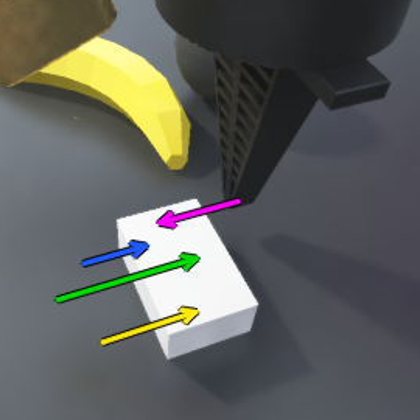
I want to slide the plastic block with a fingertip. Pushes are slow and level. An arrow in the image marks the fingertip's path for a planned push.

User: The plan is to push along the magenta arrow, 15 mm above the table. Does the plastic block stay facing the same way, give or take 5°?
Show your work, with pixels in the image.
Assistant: The push goes from (238, 201) to (160, 222).
In the image, it goes mostly left.
The center of mass is at (182, 274). Projected to the push's height, it's at (183, 267).
The push's line passes above the center of mass.
Pushing left, above the center of mass, turns it counterclockwise.
Answer: No.
